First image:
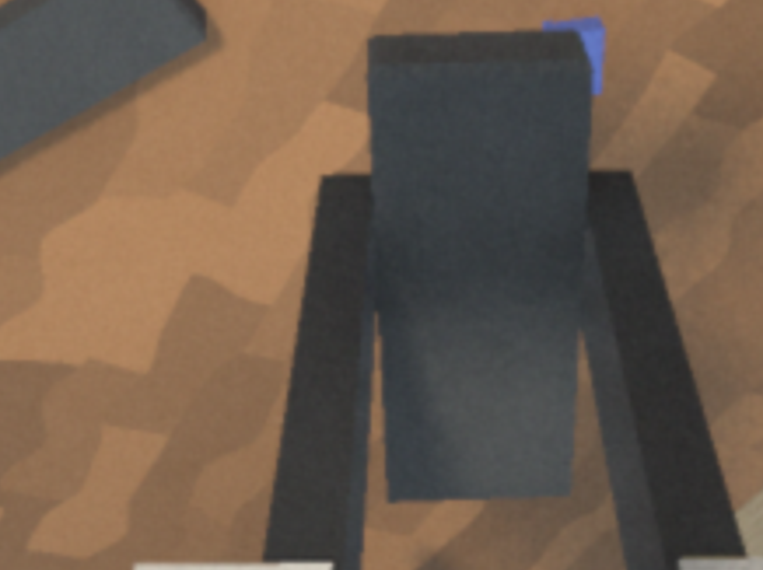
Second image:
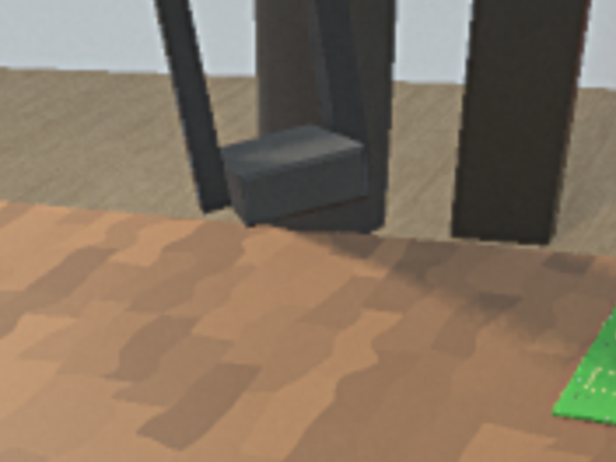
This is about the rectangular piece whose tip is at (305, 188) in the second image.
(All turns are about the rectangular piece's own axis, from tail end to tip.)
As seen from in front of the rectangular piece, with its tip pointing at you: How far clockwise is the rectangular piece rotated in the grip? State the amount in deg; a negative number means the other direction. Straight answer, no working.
2

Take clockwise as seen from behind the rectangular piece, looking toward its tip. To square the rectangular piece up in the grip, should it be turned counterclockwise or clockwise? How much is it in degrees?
Clockwise, 2 deg
